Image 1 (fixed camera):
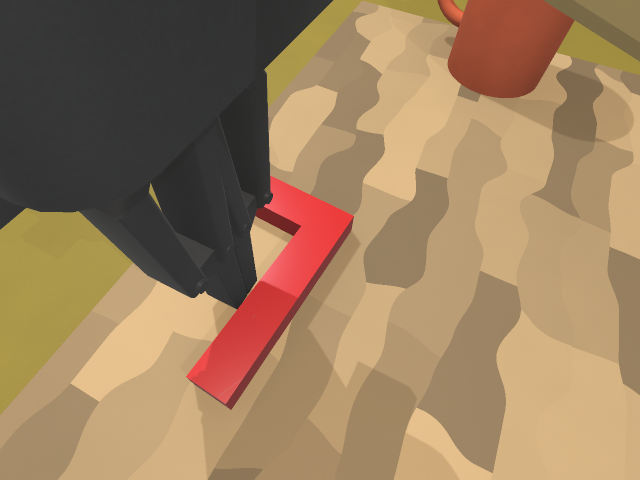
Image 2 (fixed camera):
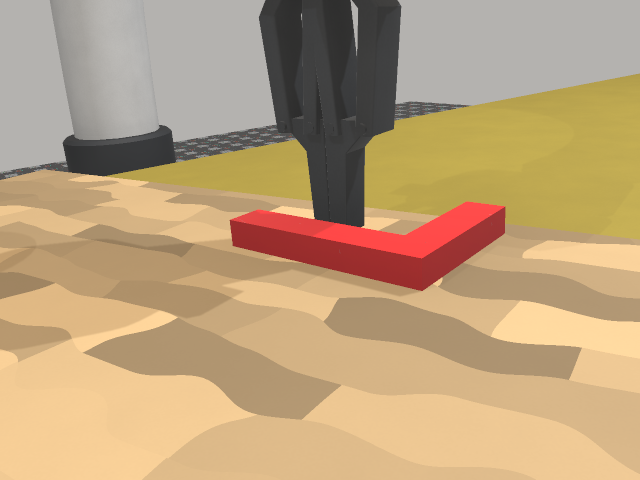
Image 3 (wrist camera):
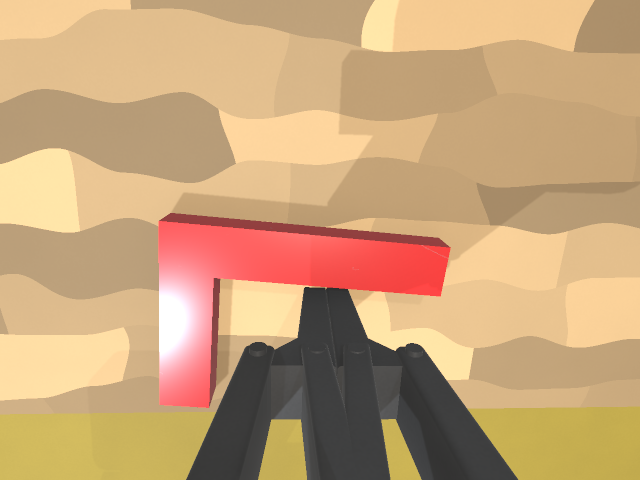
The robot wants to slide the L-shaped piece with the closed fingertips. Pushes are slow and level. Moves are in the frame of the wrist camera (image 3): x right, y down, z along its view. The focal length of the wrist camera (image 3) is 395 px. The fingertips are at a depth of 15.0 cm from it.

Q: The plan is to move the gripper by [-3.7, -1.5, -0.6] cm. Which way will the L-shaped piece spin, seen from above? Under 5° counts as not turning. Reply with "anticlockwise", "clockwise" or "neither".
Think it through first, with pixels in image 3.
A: The push goes from [325, 307] to [224, 269].
In image 3, it goes mostly left.
The center of mass is at [263, 283].
The push's line passes through the center of mass.
Pushing left, through the center of mass, slides it with almost no turn.
Answer: neither

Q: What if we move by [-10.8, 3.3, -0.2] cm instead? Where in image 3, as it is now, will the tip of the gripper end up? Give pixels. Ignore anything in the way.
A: [34, 396]

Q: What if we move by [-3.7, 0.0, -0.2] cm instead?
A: [225, 308]

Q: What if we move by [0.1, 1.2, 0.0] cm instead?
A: [326, 339]
